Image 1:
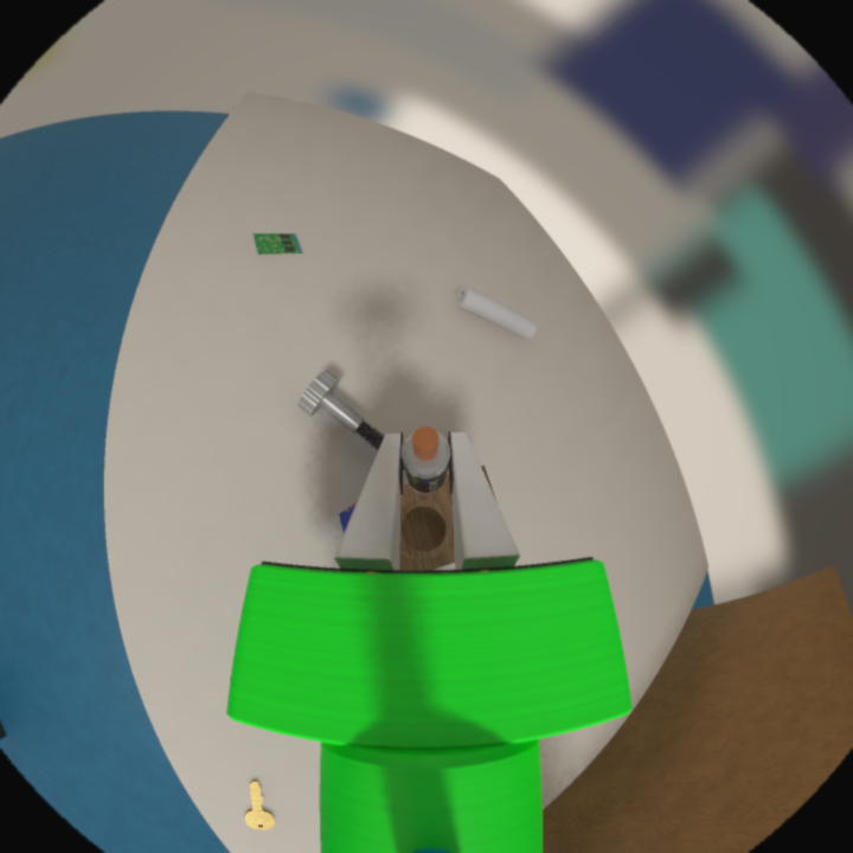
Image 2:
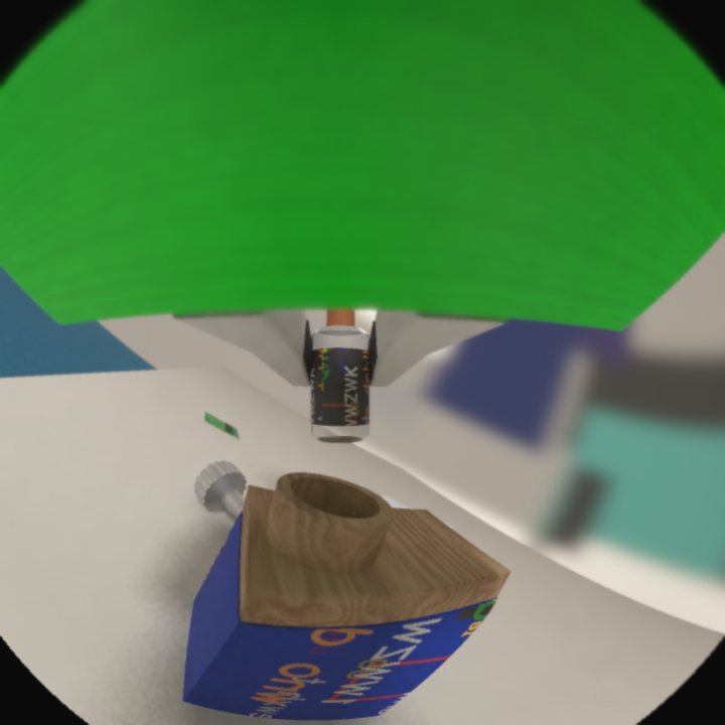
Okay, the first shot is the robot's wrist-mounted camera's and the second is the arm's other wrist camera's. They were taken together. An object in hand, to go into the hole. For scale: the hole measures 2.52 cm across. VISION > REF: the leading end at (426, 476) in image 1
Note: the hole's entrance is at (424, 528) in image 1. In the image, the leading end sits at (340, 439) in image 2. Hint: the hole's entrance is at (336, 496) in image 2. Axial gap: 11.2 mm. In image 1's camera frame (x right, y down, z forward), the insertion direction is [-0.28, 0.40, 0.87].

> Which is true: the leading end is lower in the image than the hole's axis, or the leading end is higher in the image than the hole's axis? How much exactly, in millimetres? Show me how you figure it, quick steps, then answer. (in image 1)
Leading end at (426, 476), hole at (424, 528)
Gap along the axis ≈ 11.2 mm
Pushed straight in, it lands at (420, 481)
Its miss has a component of 47.0 px up in the image
Scale that way ≈ 1.76 px/mm
Offset = 47.0 / 1.76 = 26.7 mm
Answer: higher, 26.7 mm
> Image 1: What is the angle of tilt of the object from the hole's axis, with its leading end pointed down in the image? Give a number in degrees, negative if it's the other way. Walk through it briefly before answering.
Leading end at (426, 476)
50 mm back along its center line: (425, 439)
If it were straight, that would be at (460, 443)
The difference has a component of 2.2 px up in the image
At about 2.34 px/mm, that's 2.2 / 2.34 = 0.9 mm
Its tail end leans asin(0.9 / 50) = 1° that way, so its leading end points down in the image
Answer: 1
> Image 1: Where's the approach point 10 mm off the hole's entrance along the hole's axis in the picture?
(429, 526)
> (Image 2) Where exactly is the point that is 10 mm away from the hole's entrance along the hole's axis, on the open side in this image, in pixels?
(345, 463)
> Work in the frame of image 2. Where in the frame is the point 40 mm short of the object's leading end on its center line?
(340, 329)
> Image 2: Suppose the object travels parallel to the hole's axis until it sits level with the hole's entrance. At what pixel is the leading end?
(331, 467)
